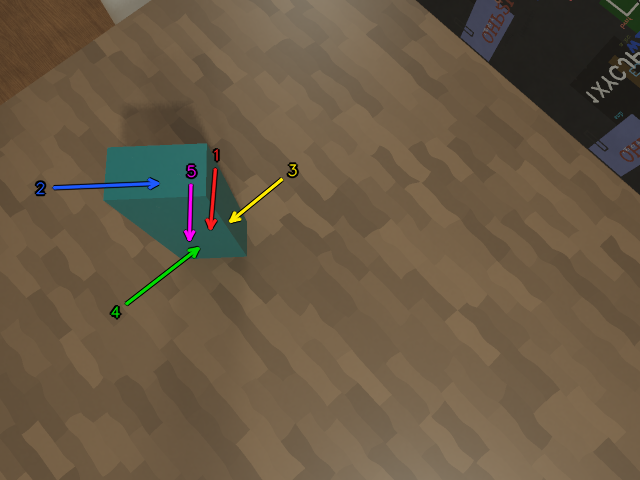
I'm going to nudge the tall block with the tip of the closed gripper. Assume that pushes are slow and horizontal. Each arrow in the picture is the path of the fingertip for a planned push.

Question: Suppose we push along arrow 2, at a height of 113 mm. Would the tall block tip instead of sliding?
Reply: Yes.
